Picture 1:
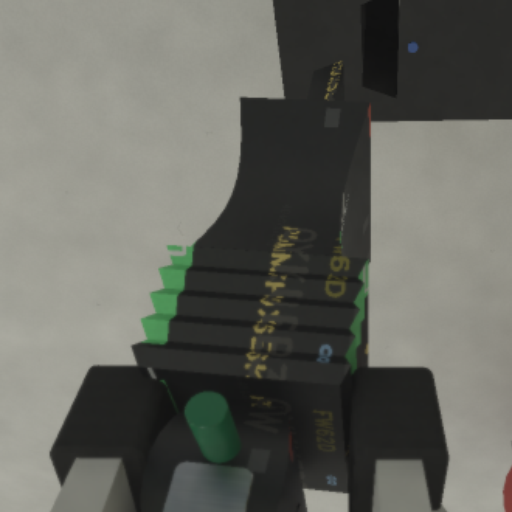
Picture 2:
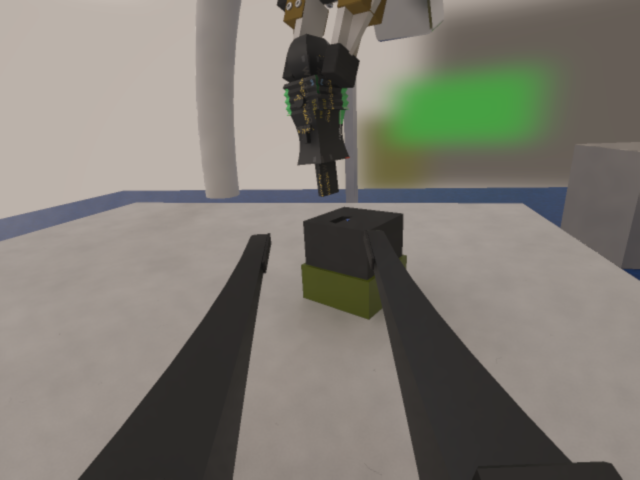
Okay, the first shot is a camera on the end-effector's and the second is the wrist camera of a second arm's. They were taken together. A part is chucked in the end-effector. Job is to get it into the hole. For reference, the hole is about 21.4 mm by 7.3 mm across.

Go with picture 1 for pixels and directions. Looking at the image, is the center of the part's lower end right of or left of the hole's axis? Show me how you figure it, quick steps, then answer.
Tip at (331, 106), hole at (379, 47)
Gap along the axis ≈ 16.6 mm
Pushed straight in, it lands at (336, 53)
Its miss has a component of 43.4 px left
Scale that way ≈ 5.05 px/mm
Offset = 43.4 / 5.05 = 8.6 mm
Final answer: Left
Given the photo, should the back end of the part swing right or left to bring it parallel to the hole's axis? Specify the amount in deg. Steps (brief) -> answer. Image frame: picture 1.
Tip at (331, 106)
50 mm back along its center line: (284, 314)
If it were straight, that would be at (313, 314)
The difference has a component of 29.5 px left
At about 6.54 px/mm, that's 29.5 / 6.54 = 4.5 mm
Its back end leans asin(4.5 / 50) = 5° that way, so its tip points right
Final answer: 5° right
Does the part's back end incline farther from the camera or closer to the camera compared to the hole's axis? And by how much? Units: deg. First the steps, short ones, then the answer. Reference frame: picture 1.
Tip at (331, 106)
50 mm back along its center line: (284, 314)
If it were straight, that would be at (313, 314)
The difference has a component of 2.8 px farther from the camera
At about 4.32 px/mm, that's 2.8 / 4.32 = 0.6 mm
Its back end leans asin(0.6 / 50) = 1° that way, so its tip points closer to the camera
Final answer: 1° farther
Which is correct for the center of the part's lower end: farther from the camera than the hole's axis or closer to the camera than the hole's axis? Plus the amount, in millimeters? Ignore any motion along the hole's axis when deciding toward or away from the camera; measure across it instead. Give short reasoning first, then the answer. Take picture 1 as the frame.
Picture 1: tip at (331, 106), hole at (379, 47)
Picture 2: tip at (328, 194), hole at (340, 219)
Let g be the gap along the axis, d the offset away from picture 1's camera, and s the offset to the right in picture 1
s ≈ -8.6 mm
In picture 1 it looks 9.4 mm out along the axis: 0.5 g + 0.86 d + 0.05 s = 9.4
In picture 2 it looks 17.1 mm out along the axis: 0.97 g - 0.19 d - 0.16 s = 17.1
Solving: g = 16.6 mm, d = 1.8 mm
Final answer: 1.8 mm farther
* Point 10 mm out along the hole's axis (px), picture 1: (378, 78)
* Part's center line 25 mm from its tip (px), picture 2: (323, 157)
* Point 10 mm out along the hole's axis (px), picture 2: (339, 205)
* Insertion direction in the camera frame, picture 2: [0.05, 0.95, 0.31]
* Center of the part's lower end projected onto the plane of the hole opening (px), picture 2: (329, 218)
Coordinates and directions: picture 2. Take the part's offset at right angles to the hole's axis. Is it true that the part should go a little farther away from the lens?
No
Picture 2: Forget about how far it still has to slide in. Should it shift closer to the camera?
Yes
